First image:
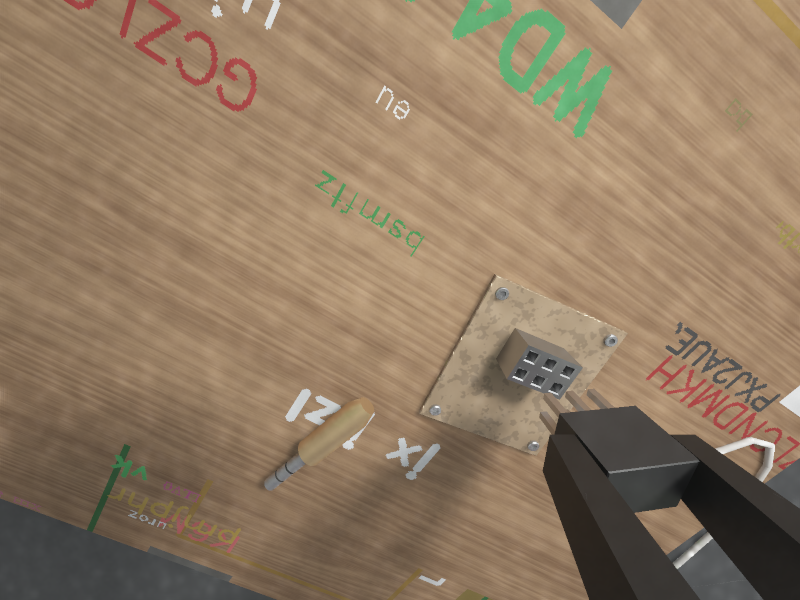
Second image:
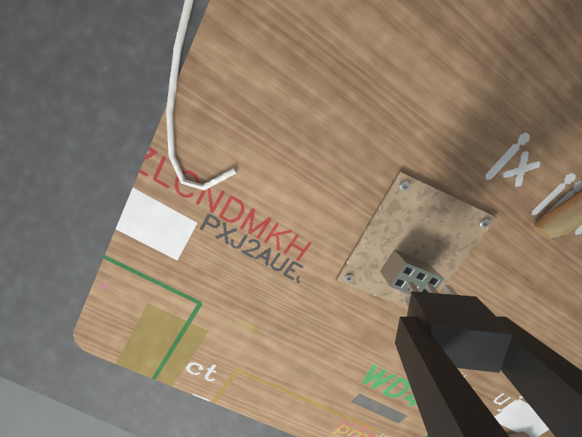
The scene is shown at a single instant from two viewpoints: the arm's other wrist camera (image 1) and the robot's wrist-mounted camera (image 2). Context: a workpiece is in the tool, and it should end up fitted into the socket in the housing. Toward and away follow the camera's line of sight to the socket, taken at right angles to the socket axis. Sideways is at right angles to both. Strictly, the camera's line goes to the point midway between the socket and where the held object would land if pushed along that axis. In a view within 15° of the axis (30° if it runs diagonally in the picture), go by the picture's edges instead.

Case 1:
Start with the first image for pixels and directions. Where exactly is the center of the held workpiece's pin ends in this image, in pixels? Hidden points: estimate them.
(566, 403)
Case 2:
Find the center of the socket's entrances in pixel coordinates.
(544, 373)
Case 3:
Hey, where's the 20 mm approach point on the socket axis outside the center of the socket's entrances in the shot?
(570, 407)
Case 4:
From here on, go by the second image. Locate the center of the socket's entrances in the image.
(417, 282)
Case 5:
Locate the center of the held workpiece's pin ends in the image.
(426, 293)
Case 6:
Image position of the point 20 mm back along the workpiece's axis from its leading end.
(447, 323)
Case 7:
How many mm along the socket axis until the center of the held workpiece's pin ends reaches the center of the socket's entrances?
13.1 mm
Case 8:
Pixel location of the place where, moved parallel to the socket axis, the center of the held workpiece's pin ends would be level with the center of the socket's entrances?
(413, 277)
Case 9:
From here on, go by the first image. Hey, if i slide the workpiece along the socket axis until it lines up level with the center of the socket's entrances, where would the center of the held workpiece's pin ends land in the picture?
(549, 381)
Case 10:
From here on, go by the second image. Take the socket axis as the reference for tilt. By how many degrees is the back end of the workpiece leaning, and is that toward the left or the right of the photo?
4.0°, toward the left.
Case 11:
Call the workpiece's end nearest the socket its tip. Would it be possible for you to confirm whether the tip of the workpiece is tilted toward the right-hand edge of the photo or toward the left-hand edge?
It is tilted toward the right-hand edge.
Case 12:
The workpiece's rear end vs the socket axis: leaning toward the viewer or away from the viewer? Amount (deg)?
7.3 degrees toward
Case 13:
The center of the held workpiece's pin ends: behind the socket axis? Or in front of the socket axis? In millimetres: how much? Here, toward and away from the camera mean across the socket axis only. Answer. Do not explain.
4.3 mm in front
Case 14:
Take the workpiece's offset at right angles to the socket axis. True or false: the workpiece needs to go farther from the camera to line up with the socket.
True
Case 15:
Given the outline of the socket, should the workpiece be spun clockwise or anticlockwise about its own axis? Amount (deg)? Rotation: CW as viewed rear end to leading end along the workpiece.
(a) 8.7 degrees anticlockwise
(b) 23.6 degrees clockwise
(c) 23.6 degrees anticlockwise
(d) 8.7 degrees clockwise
b
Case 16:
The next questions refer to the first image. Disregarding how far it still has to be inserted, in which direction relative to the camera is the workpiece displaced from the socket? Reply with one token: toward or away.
away
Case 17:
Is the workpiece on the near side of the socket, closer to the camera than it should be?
No
